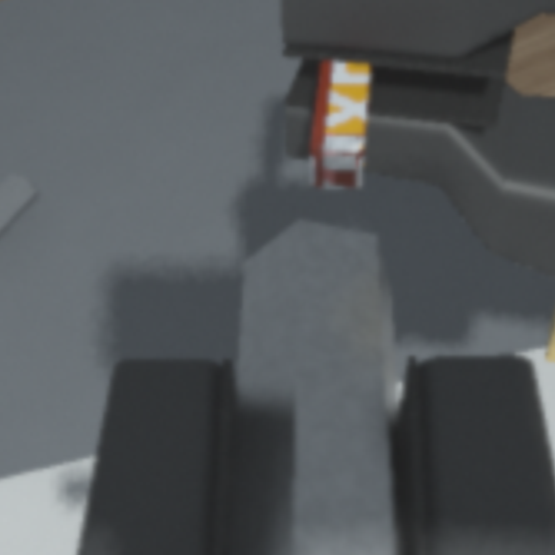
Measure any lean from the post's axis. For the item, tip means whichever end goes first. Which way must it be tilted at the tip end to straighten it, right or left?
right
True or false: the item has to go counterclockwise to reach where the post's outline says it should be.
False.
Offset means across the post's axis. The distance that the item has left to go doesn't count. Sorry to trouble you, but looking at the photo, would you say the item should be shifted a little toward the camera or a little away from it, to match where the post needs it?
away
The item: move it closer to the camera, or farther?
Farther
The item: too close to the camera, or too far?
Too close
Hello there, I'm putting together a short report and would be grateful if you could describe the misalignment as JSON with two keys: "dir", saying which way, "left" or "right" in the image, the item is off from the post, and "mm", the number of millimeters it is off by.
{"dir": "left", "mm": 0.7}
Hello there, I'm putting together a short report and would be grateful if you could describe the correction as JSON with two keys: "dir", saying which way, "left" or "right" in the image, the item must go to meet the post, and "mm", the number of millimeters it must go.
{"dir": "right", "mm": 0.7}
